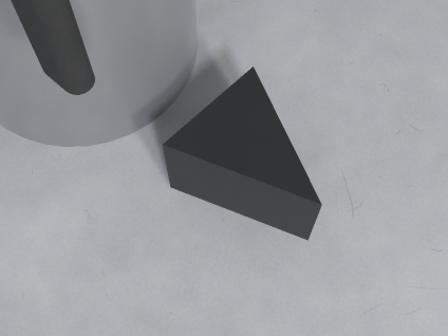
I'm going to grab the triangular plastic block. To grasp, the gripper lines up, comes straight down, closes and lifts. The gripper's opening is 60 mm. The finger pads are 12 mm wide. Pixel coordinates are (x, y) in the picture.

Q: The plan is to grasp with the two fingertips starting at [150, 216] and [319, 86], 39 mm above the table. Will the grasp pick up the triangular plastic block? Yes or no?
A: No
